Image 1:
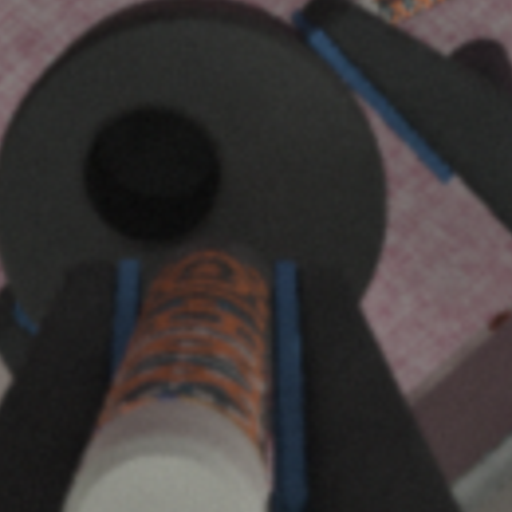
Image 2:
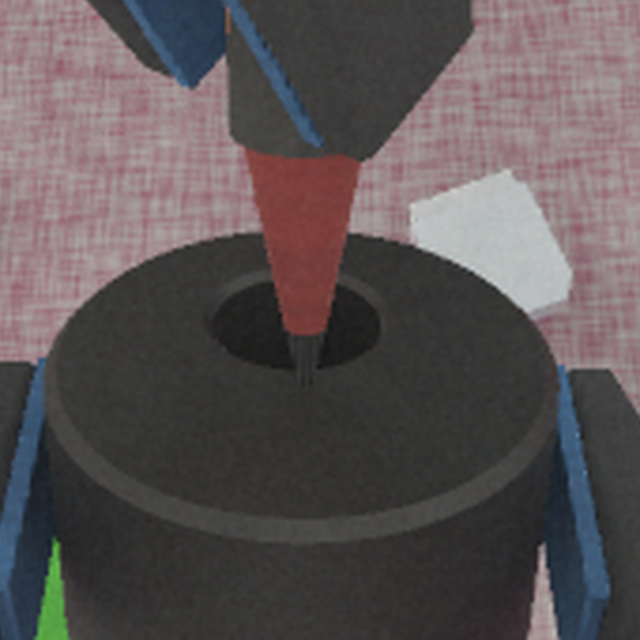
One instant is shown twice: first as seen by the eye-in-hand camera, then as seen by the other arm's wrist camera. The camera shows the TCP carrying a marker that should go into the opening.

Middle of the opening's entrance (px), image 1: (151, 177)
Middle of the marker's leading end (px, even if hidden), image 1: (224, 243)
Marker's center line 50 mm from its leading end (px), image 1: (200, 357)
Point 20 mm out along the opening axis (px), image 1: (143, 211)
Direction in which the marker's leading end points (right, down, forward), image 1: [0.05, -0.10, 0.99]
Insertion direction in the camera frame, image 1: [0.00, -0.13, 0.99]
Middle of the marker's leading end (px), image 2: (305, 383)
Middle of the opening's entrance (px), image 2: (297, 315)
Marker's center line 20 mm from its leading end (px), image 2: (304, 198)
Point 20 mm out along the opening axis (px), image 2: (299, 146)
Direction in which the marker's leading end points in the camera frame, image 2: [0.00, 0.91, 0.42]
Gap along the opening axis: 0.5 mm
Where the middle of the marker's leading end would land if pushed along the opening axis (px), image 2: (305, 388)
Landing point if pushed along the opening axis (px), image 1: (224, 242)
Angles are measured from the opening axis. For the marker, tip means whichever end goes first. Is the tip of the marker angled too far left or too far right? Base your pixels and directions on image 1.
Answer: Too far right
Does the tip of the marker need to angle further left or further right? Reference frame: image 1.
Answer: Further left
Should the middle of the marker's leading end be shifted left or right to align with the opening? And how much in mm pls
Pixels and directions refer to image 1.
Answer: Left, 9.5 mm
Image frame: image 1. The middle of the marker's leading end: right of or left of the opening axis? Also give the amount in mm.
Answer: Right, 9.5 mm
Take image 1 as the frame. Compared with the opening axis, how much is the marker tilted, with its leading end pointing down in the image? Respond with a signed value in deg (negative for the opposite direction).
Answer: 2
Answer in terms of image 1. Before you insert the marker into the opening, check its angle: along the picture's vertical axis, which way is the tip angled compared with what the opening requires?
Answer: Down
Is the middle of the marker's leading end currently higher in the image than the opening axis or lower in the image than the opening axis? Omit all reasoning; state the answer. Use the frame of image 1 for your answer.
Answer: Lower
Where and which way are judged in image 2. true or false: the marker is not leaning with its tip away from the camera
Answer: true
